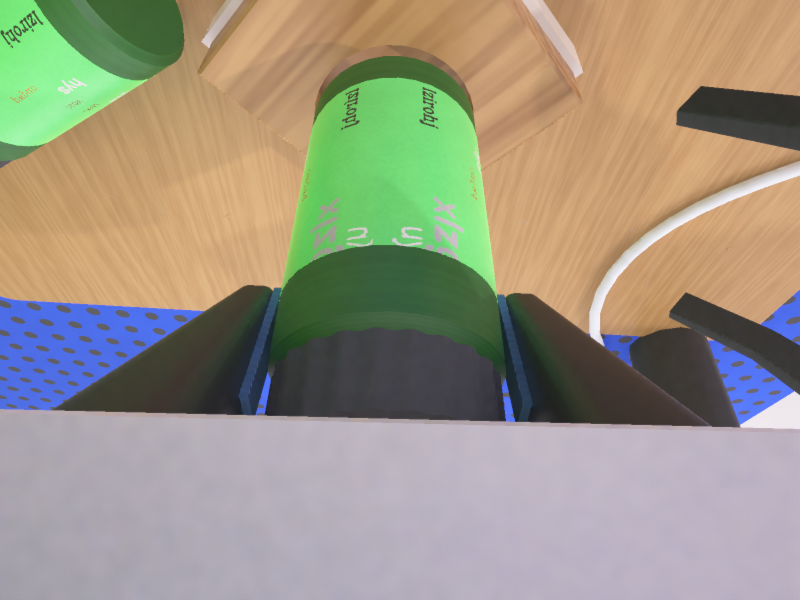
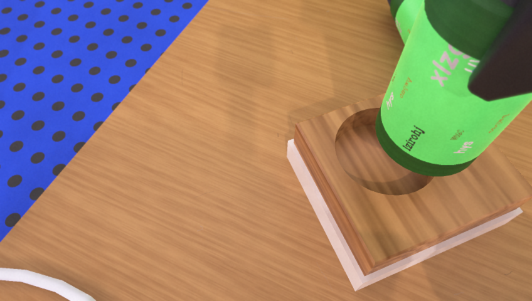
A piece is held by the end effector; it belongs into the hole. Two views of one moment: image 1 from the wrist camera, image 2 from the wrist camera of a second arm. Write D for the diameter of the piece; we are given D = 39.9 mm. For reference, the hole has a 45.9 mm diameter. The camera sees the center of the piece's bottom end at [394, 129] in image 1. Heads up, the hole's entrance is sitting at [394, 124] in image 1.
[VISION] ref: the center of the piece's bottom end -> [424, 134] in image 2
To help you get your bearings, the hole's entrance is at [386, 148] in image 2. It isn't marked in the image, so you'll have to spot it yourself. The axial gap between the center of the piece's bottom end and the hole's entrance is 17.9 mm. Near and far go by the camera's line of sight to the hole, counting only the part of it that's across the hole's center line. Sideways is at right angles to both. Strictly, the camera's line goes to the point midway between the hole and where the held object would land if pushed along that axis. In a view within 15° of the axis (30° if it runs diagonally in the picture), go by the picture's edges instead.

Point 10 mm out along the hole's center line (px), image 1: [392, 145]
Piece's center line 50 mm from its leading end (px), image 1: [389, 284]
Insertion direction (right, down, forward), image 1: [0.03, -0.80, 0.60]
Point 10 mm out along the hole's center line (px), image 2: [392, 135]
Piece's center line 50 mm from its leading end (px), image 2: [486, 36]
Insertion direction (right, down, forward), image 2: [0.00, 0.52, 0.85]
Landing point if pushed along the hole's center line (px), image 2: [410, 157]
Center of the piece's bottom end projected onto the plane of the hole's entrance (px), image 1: [396, 89]
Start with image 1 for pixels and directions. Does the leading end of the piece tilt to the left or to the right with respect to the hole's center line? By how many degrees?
Left, 1°
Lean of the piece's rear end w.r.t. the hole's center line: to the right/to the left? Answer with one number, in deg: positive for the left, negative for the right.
-1
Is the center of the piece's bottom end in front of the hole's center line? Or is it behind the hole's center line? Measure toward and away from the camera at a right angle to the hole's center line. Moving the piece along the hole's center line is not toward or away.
In front
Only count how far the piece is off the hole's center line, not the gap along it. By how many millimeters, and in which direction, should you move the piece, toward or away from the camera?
11 mm away from the camera
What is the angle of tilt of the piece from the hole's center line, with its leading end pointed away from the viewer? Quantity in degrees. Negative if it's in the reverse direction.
0
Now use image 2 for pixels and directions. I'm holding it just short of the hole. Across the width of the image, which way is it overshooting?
To the right.
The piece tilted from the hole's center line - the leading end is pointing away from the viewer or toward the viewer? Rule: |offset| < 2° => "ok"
ok
